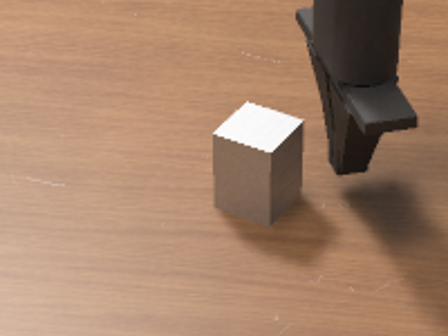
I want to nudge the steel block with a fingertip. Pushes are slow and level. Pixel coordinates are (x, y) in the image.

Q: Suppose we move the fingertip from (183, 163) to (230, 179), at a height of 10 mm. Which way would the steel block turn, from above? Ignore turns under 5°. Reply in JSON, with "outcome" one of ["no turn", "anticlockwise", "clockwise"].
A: {"outcome": "anticlockwise"}
